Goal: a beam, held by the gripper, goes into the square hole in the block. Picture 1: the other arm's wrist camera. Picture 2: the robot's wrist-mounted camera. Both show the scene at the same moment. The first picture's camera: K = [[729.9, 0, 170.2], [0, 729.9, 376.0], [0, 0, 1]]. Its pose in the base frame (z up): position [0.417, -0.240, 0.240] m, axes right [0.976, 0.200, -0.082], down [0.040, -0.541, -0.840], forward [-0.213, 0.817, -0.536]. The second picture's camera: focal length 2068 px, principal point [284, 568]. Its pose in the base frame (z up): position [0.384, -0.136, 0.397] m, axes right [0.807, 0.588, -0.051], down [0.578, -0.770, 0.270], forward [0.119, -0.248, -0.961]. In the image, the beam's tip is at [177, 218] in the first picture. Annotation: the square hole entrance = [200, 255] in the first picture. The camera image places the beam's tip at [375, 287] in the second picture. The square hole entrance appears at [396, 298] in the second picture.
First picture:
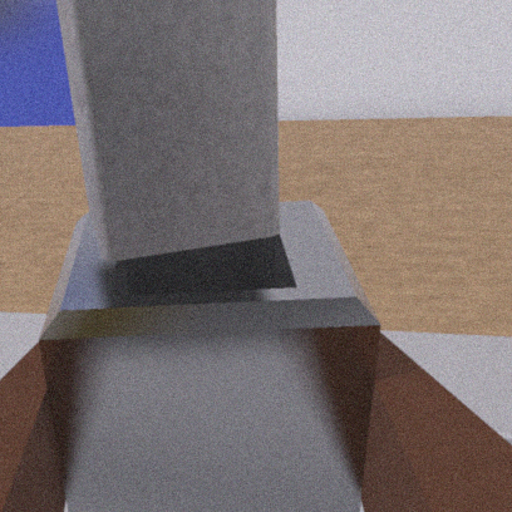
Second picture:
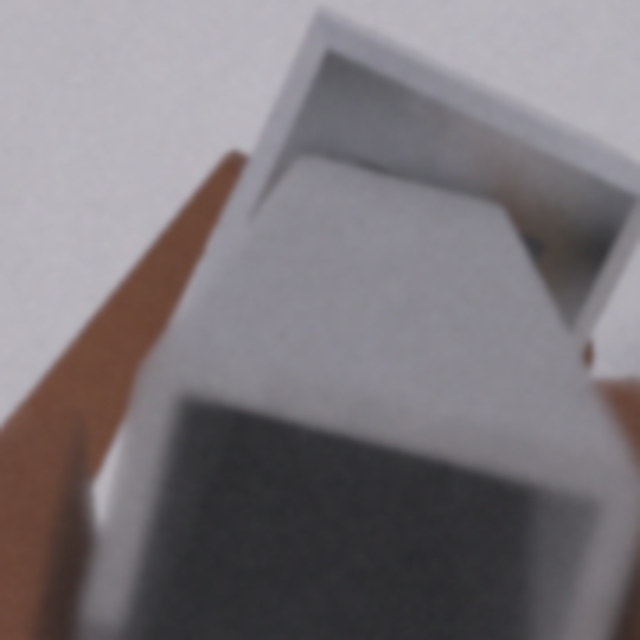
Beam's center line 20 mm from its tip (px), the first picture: [160, 37]
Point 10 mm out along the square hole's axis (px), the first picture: [197, 174]
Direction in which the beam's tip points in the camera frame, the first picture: [0.09, 0.84, 0.53]
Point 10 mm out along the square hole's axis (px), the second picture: [400, 315]
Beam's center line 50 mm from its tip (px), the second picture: [365, 380]
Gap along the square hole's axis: 4.6 mm
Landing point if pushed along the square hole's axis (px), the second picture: [374, 280]
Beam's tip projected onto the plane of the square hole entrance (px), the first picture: [179, 254]
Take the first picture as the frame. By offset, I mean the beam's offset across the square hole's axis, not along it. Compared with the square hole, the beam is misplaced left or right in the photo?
Left
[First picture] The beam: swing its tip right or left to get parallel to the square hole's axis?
Left
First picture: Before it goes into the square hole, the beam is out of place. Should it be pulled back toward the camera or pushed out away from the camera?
Pulled back
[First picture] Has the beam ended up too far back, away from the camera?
Yes
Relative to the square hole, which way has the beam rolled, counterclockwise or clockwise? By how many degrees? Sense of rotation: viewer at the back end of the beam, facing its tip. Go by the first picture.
Counterclockwise, 11°
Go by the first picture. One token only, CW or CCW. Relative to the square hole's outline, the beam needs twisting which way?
CW
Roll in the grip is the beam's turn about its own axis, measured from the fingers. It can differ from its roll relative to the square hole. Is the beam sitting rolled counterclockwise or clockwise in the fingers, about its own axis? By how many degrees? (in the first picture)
Clockwise, 18°
